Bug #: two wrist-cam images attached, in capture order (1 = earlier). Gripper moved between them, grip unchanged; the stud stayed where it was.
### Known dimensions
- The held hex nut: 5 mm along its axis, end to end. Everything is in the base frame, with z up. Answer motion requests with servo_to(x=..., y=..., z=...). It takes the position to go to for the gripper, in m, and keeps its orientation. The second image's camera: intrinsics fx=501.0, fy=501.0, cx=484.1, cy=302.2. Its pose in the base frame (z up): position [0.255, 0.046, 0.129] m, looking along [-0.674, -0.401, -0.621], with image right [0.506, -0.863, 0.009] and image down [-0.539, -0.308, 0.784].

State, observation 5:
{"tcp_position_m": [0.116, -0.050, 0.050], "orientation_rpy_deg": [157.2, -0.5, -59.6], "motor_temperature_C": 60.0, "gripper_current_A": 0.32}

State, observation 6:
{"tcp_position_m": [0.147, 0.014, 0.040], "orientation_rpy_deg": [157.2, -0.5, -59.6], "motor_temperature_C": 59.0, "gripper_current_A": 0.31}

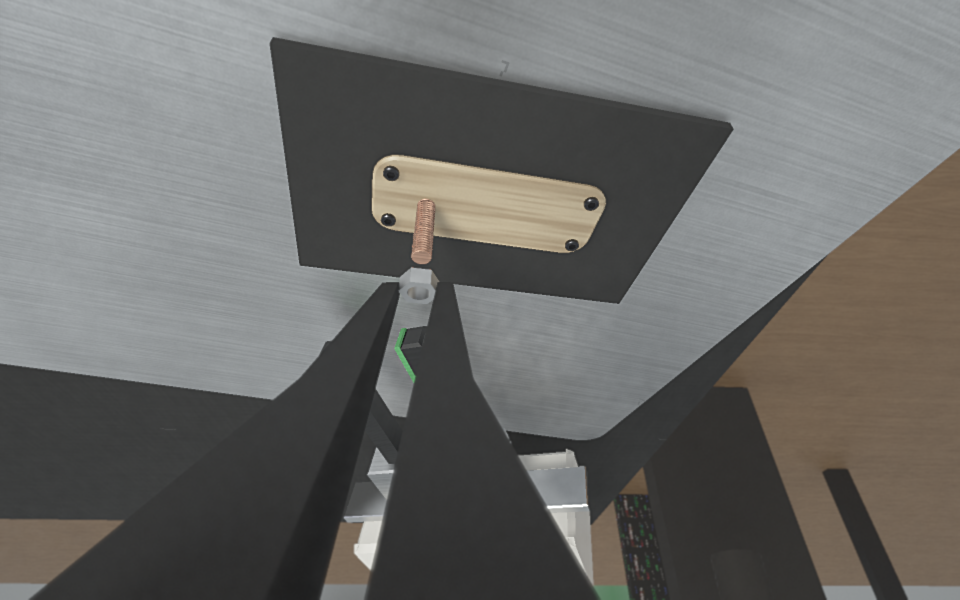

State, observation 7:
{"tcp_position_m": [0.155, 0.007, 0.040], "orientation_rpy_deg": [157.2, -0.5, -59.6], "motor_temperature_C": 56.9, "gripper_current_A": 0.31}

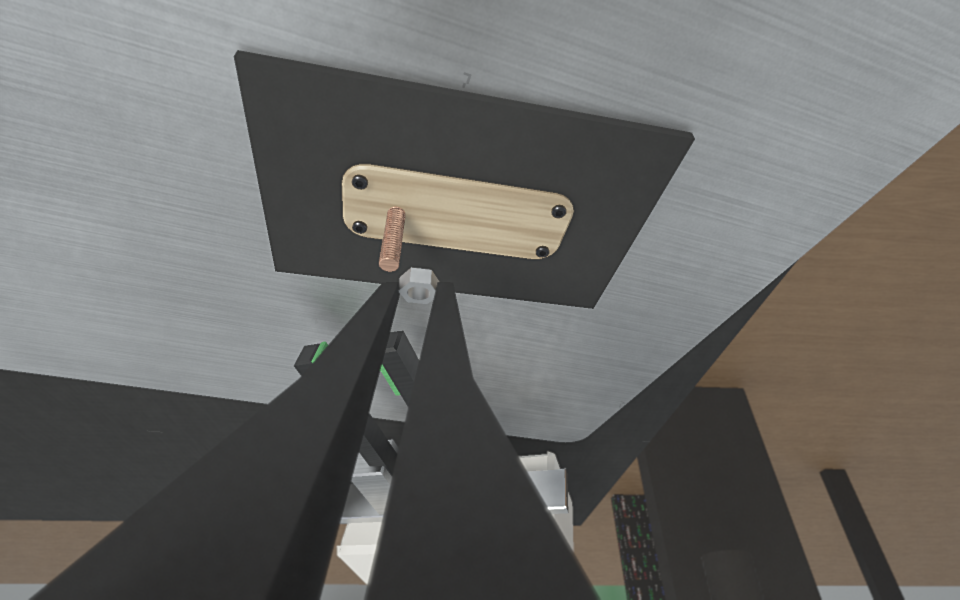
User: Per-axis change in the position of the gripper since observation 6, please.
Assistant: [0.008, -0.007, 0.000]

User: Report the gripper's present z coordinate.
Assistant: 0.040
